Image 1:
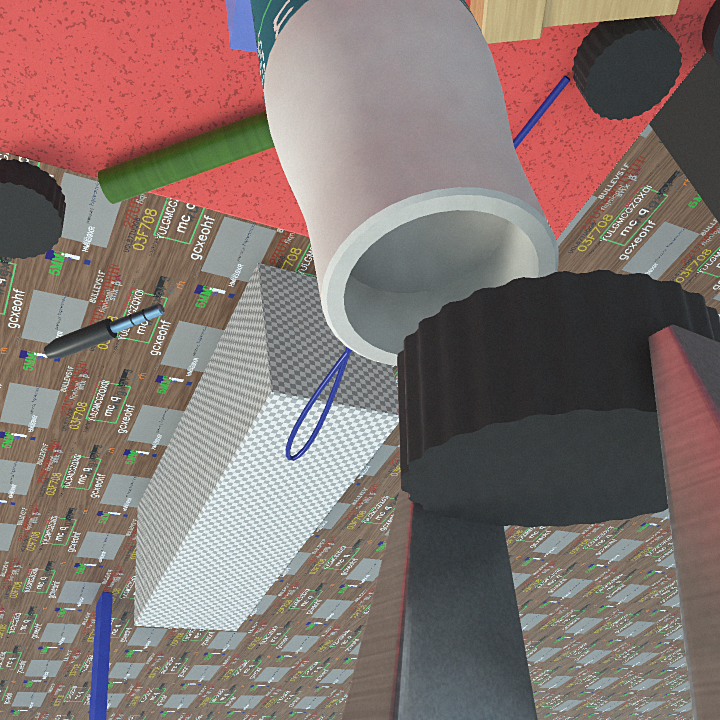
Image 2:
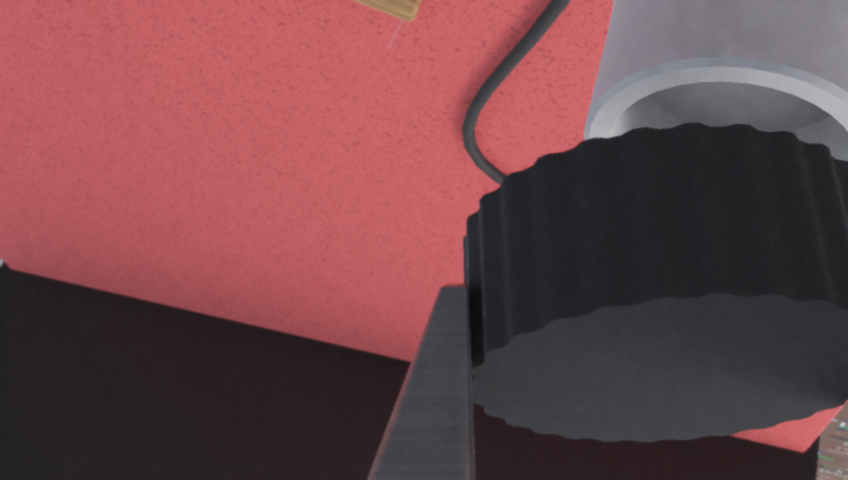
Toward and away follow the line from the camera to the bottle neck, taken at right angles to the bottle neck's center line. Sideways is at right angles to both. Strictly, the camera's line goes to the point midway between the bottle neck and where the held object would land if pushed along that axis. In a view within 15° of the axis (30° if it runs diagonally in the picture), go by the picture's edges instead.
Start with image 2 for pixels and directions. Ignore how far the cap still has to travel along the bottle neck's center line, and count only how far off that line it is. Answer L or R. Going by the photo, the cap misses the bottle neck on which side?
L
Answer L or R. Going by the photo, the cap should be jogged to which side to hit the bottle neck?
R
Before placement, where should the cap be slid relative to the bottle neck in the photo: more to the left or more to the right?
It should be slid more to the right.
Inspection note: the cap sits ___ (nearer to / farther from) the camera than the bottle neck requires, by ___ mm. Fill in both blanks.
Nearer to, 9.4 mm
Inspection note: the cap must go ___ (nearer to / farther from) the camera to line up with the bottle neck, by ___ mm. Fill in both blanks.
Farther from, 9.4 mm
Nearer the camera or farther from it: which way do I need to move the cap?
Farther from it.
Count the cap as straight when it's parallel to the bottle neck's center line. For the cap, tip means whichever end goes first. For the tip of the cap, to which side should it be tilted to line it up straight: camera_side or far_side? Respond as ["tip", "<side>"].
["tip", "far_side"]
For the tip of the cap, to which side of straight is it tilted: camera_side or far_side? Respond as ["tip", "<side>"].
["tip", "camera_side"]
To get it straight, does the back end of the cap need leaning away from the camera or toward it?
Toward the camera
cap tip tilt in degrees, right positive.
-16
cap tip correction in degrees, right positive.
16
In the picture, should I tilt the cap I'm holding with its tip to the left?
No
